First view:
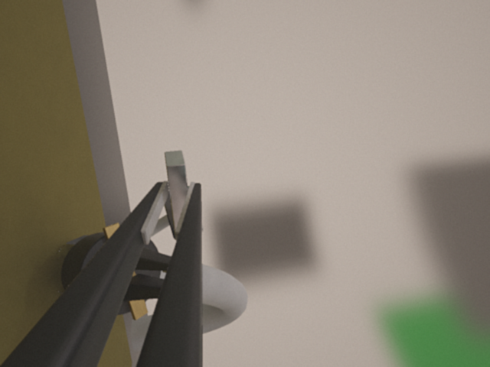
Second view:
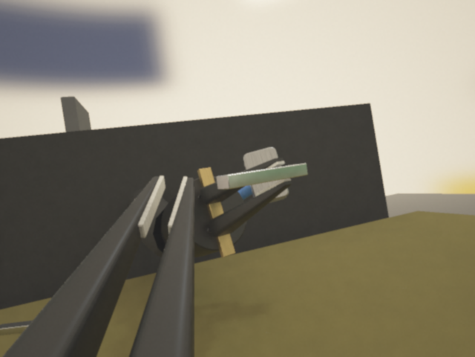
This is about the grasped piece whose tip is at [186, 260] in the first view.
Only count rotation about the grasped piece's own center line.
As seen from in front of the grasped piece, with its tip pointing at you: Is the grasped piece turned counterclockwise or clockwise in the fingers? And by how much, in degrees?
Clockwise, 17°

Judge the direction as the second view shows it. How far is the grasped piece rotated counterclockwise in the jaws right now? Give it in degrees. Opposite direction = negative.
-17

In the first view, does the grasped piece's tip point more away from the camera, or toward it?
Away

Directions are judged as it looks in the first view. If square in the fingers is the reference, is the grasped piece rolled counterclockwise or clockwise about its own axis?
Counterclockwise
